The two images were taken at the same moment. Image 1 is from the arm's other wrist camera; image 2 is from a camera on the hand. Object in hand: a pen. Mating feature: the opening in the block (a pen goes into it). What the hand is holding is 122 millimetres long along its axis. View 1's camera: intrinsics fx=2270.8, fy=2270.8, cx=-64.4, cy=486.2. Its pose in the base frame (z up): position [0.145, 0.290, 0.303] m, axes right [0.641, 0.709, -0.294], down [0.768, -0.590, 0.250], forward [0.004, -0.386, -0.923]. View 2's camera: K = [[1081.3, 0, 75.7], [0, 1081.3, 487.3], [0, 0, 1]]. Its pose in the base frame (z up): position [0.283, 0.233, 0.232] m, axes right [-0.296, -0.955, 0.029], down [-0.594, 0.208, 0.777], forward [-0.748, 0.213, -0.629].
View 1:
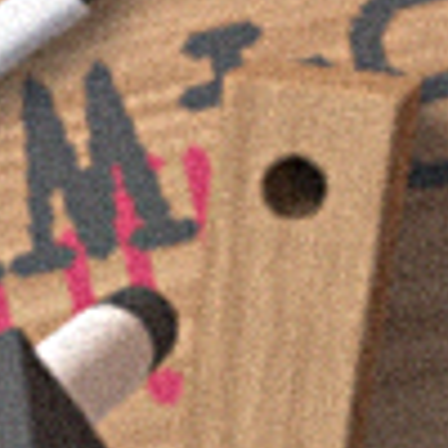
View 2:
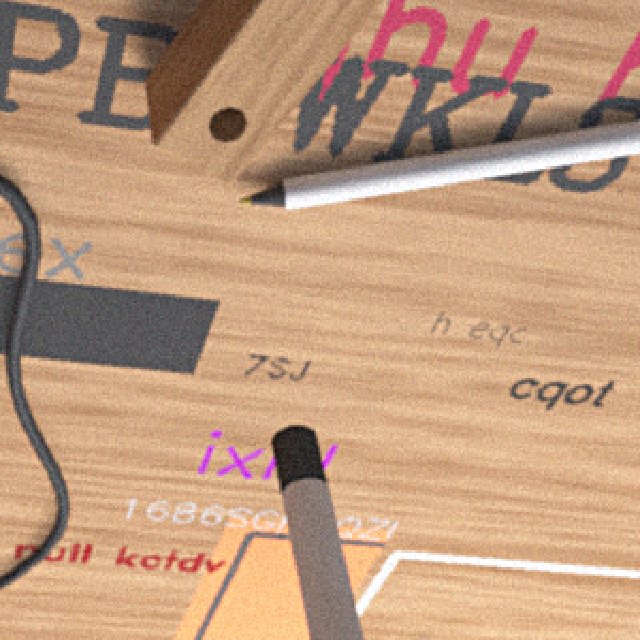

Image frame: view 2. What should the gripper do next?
It's lined up and straight, so push it straight in.
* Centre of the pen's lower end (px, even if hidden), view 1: [139, 324]
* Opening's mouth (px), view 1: [294, 188]
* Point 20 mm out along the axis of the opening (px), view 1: [268, 211]
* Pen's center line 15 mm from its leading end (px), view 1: [98, 359]
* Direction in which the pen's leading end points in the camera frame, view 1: [0.30, -0.25, 0.92]
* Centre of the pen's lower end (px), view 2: [292, 435]
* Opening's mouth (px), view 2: [228, 124]
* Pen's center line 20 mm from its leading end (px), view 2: [314, 534]
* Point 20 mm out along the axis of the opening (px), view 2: [239, 180]
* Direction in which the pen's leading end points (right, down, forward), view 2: [-0.03, -0.78, 0.63]
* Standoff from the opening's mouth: 0.0895 m
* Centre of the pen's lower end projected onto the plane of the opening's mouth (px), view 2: [228, 124]
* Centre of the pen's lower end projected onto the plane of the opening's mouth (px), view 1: [295, 189]
